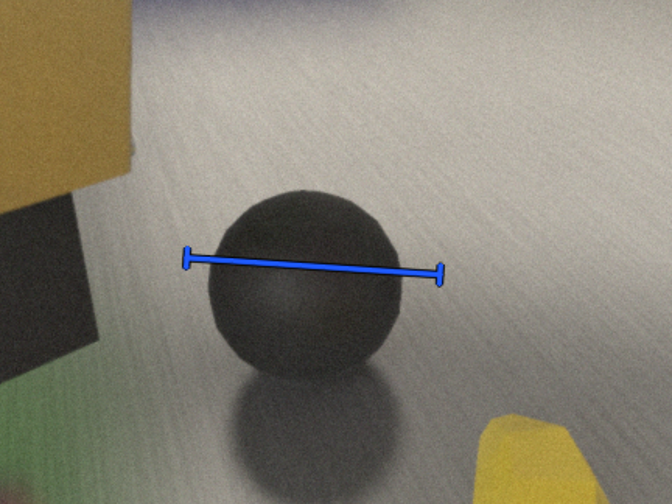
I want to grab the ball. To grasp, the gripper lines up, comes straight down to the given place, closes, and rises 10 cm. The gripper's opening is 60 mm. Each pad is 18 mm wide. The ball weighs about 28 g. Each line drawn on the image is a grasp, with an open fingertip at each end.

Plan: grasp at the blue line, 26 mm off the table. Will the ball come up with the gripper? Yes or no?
Yes
